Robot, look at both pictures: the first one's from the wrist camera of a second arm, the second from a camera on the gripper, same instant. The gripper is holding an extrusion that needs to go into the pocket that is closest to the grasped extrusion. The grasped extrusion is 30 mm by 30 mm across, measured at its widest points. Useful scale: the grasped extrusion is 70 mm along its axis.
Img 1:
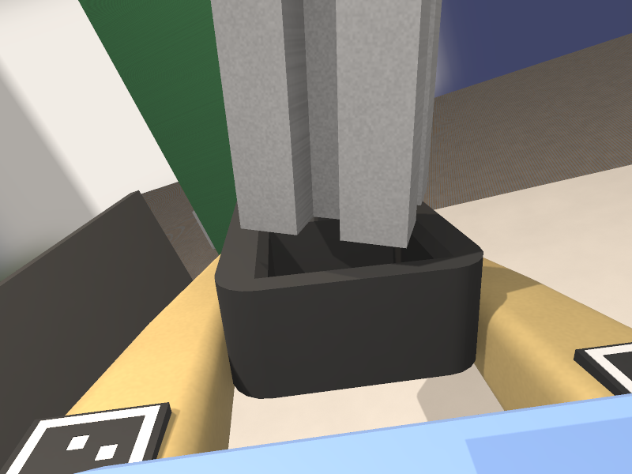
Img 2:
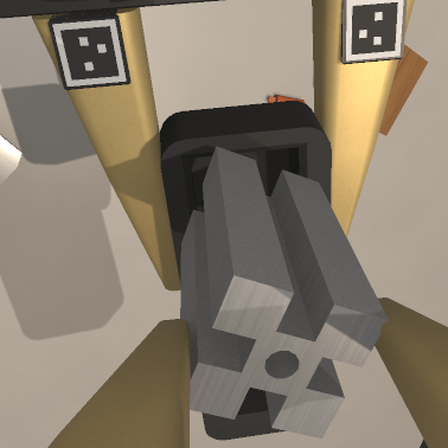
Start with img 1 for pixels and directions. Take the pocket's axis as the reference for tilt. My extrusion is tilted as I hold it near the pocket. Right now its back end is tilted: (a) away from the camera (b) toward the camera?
b
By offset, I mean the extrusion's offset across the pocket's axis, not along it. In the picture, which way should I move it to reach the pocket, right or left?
left
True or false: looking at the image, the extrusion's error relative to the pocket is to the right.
True
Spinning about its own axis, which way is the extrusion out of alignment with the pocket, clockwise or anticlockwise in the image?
It's out clockwise.
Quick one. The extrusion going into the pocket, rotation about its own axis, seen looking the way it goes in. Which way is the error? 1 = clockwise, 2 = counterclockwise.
1
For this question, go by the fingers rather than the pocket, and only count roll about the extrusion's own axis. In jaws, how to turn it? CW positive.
-25°
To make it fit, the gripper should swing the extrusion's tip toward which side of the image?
Right
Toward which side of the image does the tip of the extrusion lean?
Left
